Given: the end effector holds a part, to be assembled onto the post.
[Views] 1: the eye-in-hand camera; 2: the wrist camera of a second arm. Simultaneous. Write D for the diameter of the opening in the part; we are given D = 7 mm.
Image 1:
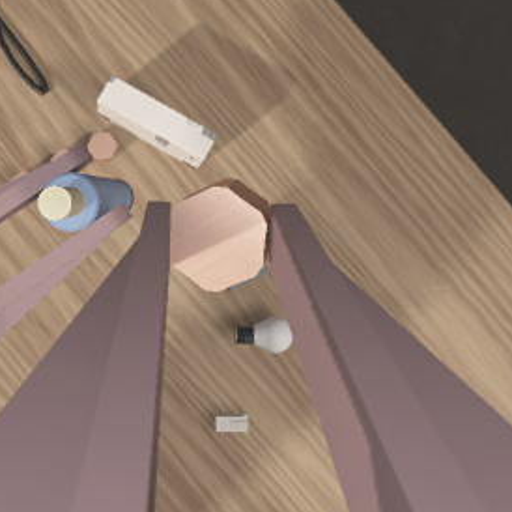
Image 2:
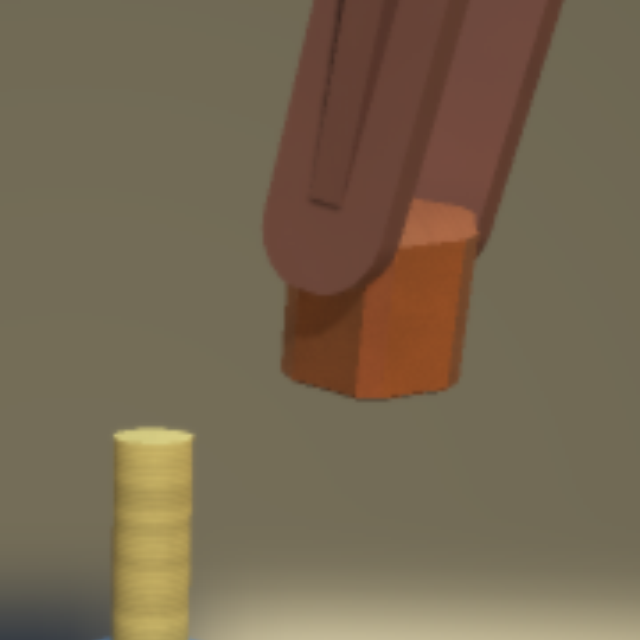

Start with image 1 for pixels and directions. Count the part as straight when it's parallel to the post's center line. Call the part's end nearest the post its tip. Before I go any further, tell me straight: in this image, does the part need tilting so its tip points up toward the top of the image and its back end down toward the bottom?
No

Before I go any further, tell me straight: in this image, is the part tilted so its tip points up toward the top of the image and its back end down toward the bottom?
Yes

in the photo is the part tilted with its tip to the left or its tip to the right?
right

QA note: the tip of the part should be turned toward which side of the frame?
Left

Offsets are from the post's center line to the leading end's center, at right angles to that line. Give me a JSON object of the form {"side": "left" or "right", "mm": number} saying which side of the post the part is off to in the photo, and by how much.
{"side": "right", "mm": 34.2}

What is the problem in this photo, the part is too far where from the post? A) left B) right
B

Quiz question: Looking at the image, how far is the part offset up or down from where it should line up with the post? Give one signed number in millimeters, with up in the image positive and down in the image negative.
-4.3 mm

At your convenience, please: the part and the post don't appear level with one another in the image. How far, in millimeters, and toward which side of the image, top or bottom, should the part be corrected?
Toward the top, 4.3 mm
